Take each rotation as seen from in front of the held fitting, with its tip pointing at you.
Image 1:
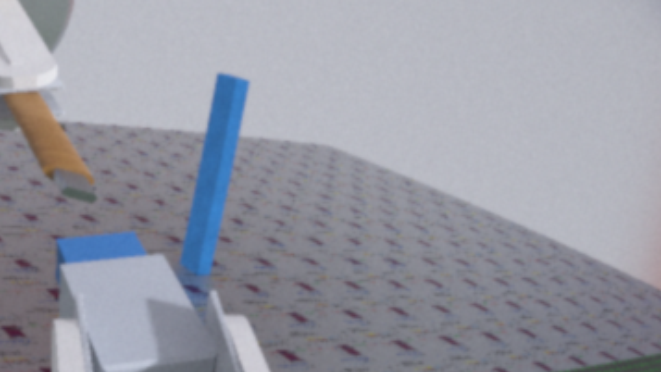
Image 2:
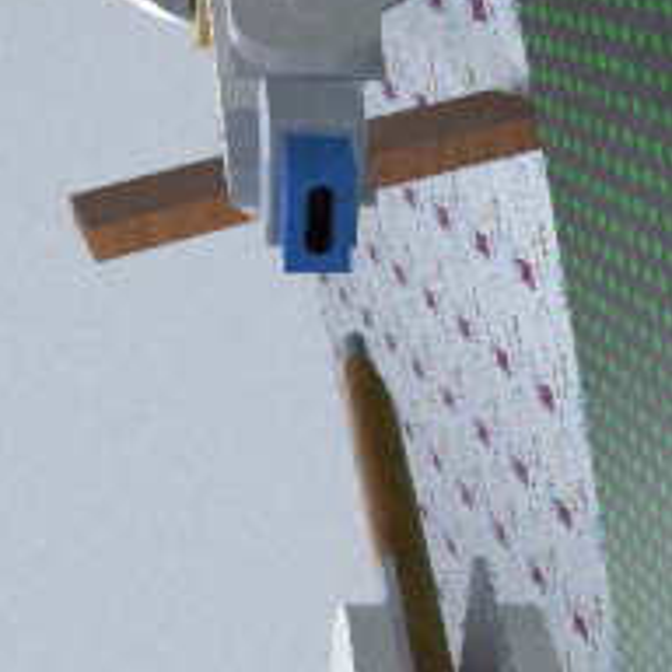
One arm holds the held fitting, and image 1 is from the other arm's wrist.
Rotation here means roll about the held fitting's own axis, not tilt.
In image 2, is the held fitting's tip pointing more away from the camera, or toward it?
away
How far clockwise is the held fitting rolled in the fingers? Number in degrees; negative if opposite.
22
